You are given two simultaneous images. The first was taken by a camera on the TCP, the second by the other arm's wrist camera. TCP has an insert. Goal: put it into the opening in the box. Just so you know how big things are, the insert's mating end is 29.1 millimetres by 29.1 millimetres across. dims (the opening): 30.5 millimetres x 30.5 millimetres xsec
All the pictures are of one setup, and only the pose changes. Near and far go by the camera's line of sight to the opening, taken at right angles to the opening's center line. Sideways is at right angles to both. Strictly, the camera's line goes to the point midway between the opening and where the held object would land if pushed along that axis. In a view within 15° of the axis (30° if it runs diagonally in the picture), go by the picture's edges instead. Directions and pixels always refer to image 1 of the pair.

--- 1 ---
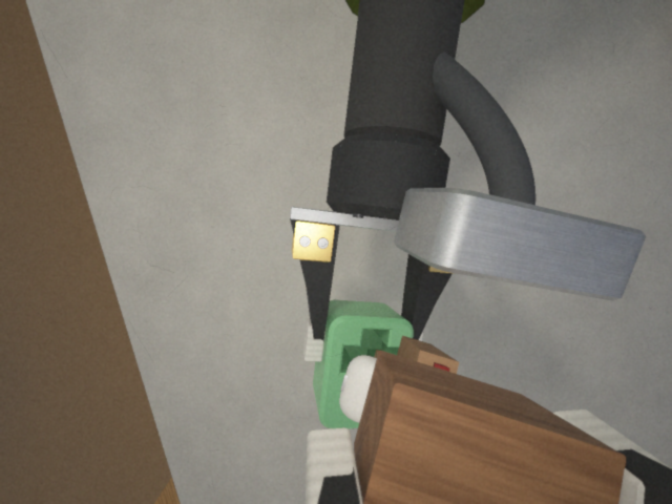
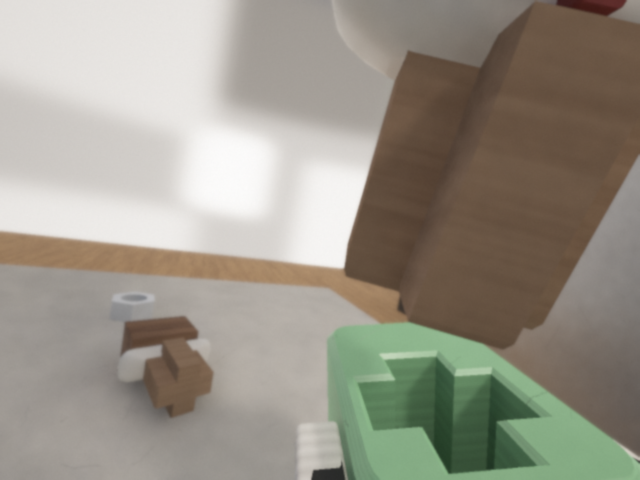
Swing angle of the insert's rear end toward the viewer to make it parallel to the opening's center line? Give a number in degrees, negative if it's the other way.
-19
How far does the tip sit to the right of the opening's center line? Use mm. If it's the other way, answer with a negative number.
8
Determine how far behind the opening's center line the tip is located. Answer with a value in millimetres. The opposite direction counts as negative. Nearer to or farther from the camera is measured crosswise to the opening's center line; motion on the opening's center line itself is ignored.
0
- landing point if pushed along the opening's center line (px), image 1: [386, 349]

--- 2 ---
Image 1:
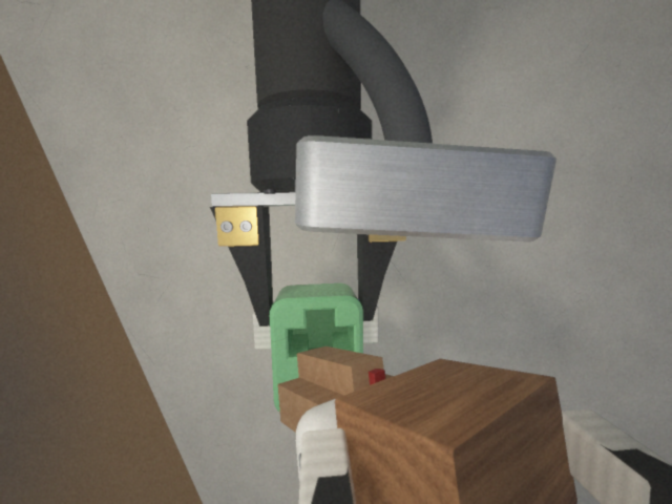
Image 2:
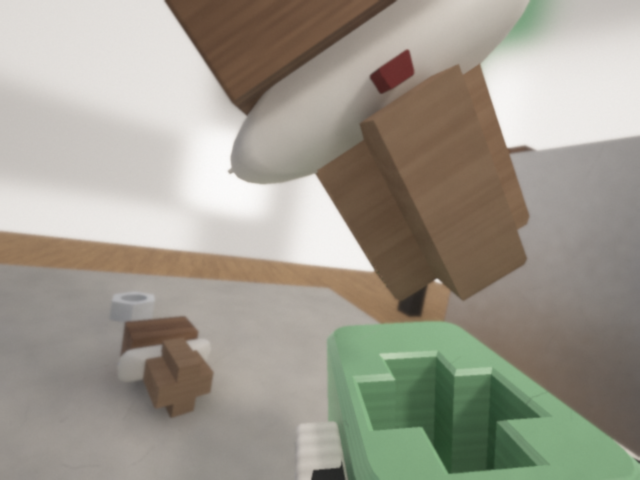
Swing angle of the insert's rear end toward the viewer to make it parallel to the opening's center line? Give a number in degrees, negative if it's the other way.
-15
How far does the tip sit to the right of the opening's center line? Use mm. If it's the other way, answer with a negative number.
-4
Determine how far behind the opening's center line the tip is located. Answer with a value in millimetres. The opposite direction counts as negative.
6
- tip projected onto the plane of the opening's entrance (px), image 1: [313, 356]

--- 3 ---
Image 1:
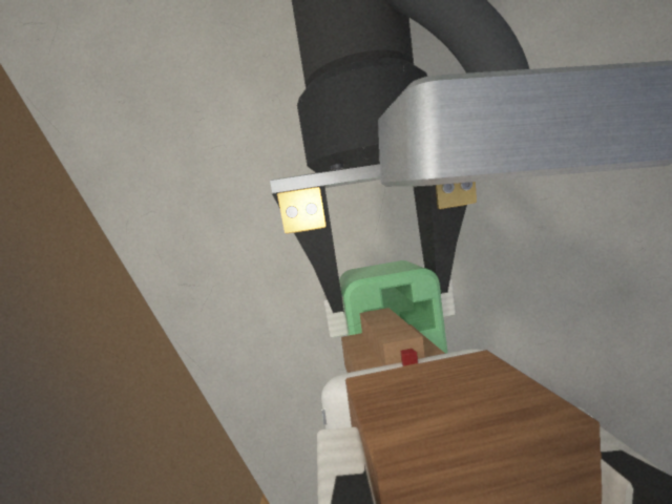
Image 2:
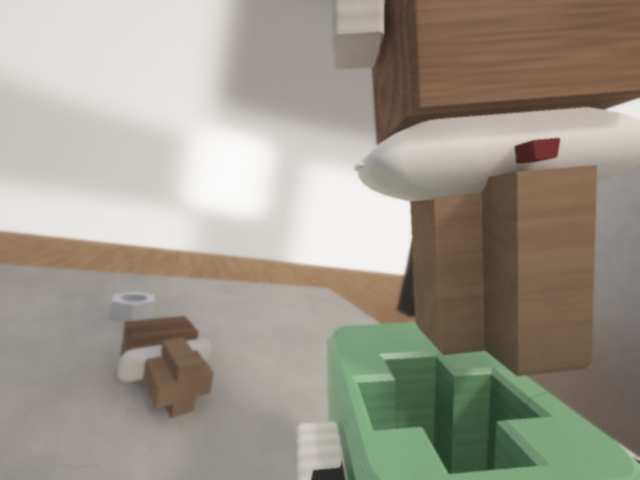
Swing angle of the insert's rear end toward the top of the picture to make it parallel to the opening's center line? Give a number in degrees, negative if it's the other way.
-1
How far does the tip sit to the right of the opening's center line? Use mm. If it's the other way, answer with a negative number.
-13
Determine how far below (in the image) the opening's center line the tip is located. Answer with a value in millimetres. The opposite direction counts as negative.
6
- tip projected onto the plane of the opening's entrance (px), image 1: [372, 334]

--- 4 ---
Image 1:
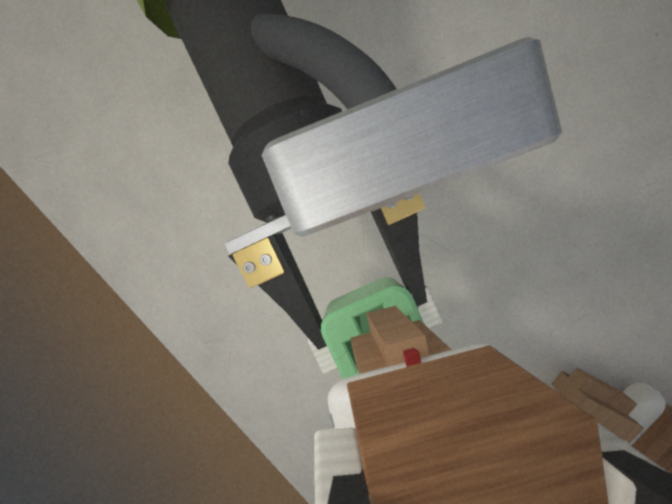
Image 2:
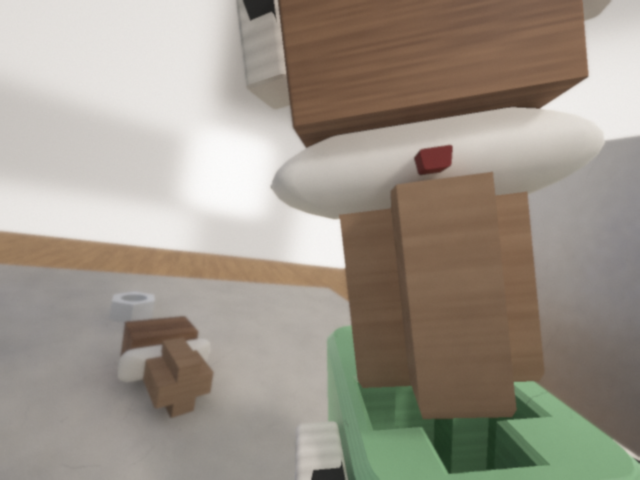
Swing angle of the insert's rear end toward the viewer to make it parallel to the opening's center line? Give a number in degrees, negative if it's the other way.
5
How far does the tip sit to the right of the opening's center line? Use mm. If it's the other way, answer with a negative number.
2
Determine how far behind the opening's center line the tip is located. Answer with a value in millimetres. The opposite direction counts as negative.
-3
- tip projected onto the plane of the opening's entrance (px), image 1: [385, 335]

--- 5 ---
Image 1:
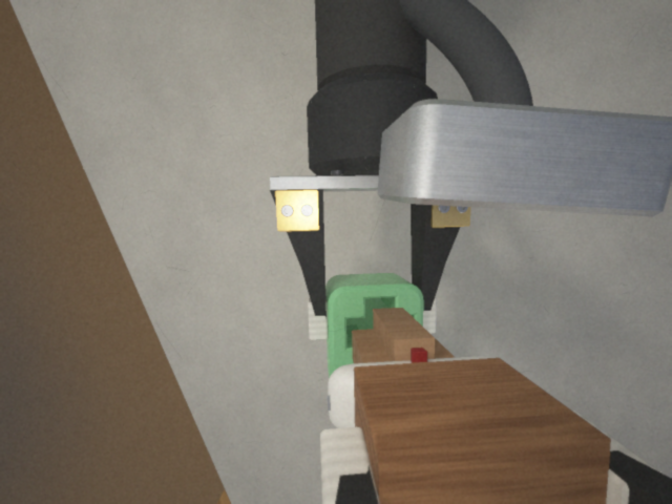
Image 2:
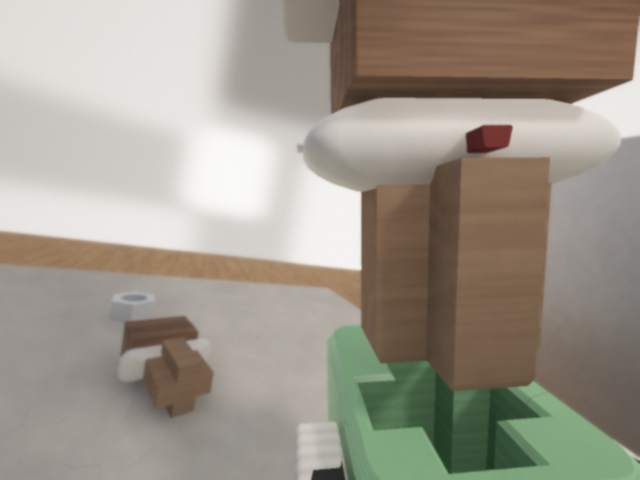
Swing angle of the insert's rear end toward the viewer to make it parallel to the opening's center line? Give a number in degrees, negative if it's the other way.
0
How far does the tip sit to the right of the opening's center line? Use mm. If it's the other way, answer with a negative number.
0
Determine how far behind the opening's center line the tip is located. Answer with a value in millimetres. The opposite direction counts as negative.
0
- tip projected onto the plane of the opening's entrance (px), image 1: [381, 332]

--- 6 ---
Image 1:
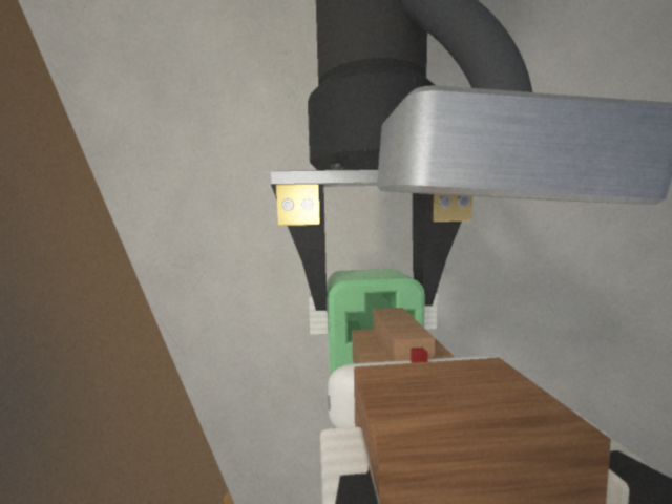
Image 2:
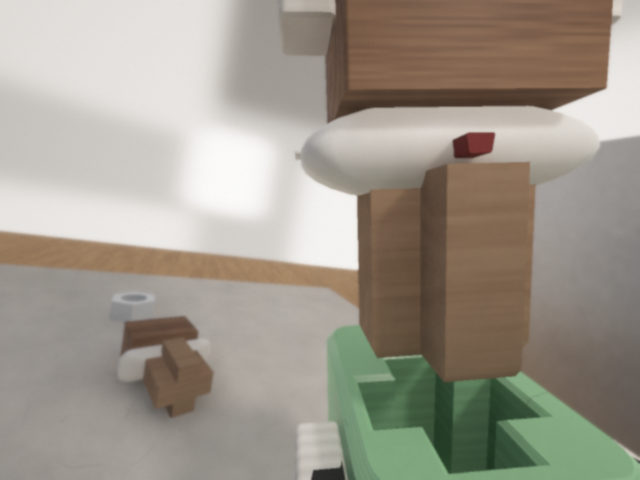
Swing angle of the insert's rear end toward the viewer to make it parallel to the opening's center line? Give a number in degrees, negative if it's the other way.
1
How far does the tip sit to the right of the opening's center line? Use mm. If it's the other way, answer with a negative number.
-1
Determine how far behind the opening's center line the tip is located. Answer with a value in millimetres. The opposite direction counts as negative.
2
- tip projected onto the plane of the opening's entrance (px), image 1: [381, 332]
